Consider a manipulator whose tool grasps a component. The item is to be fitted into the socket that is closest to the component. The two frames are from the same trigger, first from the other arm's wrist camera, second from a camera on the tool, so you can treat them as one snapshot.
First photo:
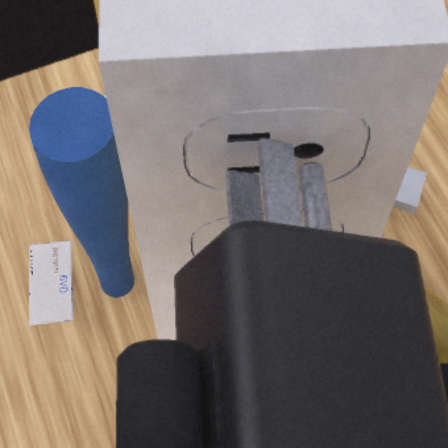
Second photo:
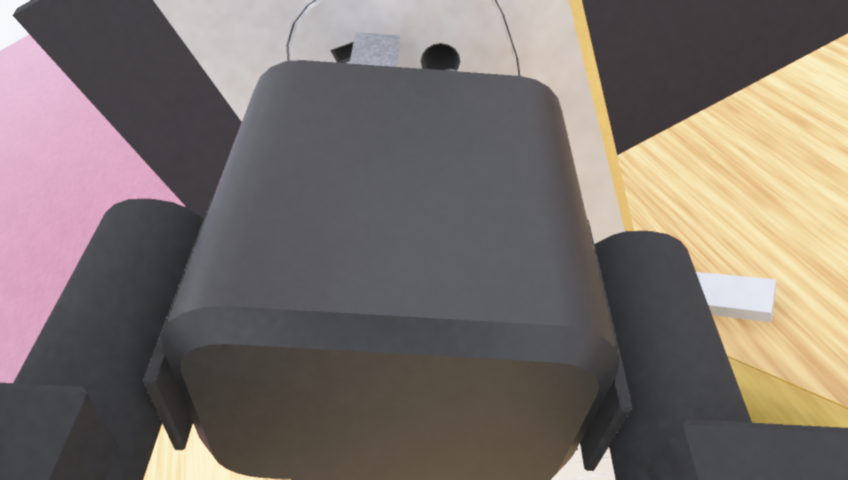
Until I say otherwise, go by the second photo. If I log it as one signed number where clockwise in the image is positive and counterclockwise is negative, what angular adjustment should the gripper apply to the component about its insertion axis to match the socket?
-26°

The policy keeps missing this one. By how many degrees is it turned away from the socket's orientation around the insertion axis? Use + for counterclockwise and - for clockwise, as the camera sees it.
-26°

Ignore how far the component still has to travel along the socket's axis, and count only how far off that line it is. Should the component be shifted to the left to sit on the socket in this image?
Yes

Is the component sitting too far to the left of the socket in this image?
No

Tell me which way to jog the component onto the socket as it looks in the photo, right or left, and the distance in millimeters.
Left, 1.0 millimeters
